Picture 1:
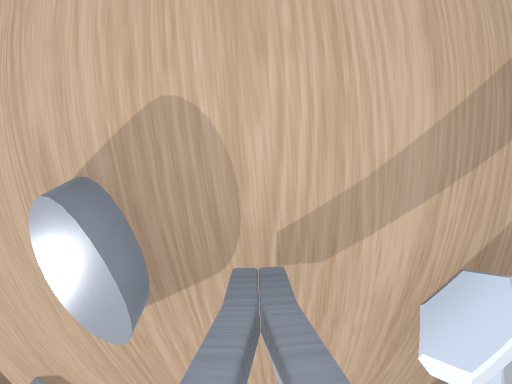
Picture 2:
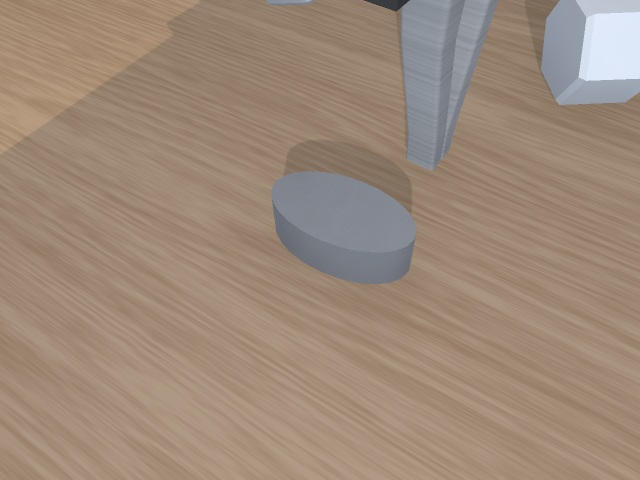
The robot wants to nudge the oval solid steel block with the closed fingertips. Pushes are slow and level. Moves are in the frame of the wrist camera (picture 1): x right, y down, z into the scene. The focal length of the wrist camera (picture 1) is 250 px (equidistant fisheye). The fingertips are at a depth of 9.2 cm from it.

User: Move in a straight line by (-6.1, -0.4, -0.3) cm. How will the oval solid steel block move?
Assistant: It slides along with almost no turn.

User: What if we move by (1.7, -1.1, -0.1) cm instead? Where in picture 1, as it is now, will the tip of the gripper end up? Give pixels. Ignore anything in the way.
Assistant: (304, 258)
